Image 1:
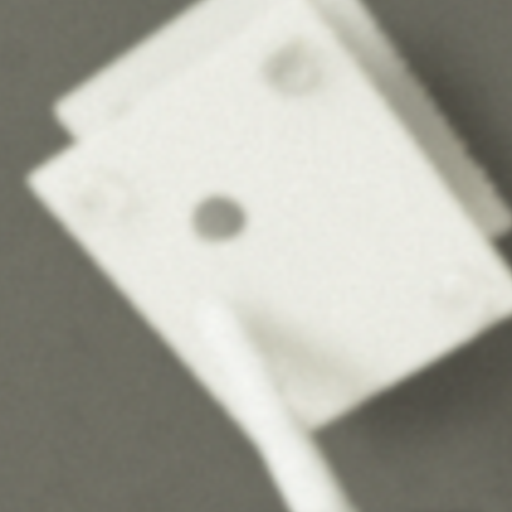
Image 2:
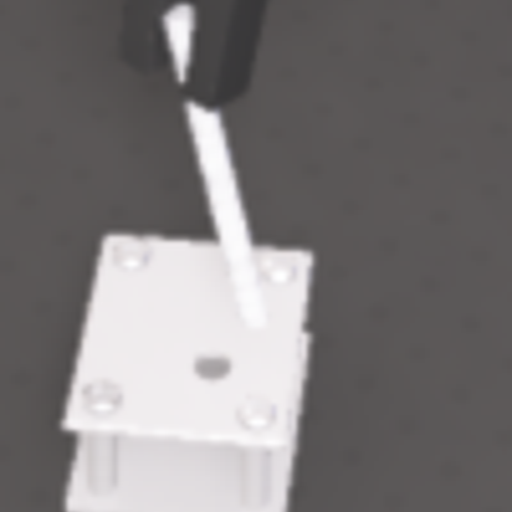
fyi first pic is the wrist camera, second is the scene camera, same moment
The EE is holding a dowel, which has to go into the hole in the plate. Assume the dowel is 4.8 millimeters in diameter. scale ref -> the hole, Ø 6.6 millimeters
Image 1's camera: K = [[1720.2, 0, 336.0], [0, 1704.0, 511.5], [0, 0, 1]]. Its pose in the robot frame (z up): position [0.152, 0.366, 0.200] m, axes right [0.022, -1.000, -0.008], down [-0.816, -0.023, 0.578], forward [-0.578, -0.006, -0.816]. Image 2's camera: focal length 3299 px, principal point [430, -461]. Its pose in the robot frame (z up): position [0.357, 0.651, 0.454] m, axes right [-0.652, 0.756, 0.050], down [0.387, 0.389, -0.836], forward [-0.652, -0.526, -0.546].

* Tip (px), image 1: [218, 315]
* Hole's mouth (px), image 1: [219, 221]
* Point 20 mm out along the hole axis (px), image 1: [207, 305]
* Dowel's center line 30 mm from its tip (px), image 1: [292, 452]
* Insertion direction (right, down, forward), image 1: [0.01, -0.58, 0.82]
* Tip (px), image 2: [254, 319]
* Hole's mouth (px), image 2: [212, 365]
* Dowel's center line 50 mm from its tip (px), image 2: [193, 73]
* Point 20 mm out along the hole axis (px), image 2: [213, 282]
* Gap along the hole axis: 3.2 mm
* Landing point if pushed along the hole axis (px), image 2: [254, 332]
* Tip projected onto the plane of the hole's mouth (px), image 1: [220, 302]

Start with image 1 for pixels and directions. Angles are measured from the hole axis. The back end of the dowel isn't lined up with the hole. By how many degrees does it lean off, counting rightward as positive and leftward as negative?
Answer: +18°

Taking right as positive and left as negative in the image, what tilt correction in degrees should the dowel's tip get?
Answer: 18°

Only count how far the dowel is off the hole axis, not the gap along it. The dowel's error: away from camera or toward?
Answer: Away from the camera.

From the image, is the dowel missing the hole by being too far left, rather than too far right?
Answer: No

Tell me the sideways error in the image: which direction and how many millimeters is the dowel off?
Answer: Right, 1.3 mm
